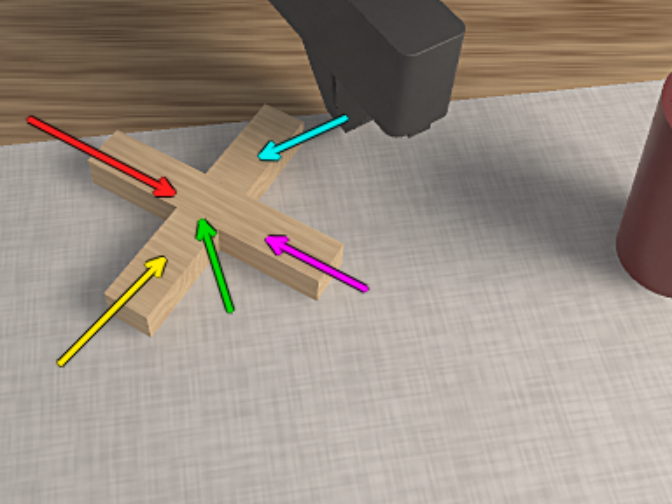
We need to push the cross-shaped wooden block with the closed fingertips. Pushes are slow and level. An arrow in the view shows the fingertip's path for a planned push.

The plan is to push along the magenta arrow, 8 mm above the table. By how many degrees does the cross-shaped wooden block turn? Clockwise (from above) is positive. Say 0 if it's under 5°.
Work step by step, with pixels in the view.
The push goes from (364, 288) to (269, 239).
In the view, it goes mostly left.
The center of mass is at (212, 211).
The push's line passes through the center of mass.
Pushing left, through the center of mass, slides it with almost no turn.
Answer: 0
